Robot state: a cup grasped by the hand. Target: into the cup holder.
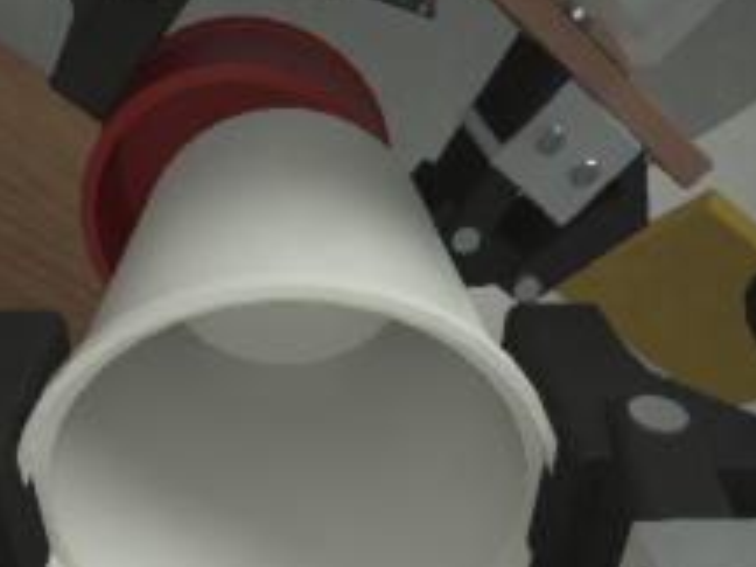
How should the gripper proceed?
Shift the cup 6.9 mm to the left. Then slide it straight in.

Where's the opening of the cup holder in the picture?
(241, 228)

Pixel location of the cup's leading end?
(286, 250)

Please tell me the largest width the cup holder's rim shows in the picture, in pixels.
291 px

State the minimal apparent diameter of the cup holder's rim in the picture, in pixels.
266 px

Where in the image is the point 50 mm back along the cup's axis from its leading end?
(289, 483)

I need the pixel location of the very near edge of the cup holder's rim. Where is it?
(244, 80)

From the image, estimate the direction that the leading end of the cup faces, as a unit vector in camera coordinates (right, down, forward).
[-0.03, -0.57, 0.82]

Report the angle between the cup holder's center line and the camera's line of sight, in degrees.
25 degrees

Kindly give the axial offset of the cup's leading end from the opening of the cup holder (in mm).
7.9 mm

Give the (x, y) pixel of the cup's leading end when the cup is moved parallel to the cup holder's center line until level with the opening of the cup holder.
(285, 227)

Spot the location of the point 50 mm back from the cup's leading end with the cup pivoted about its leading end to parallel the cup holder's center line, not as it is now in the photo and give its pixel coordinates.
(289, 483)
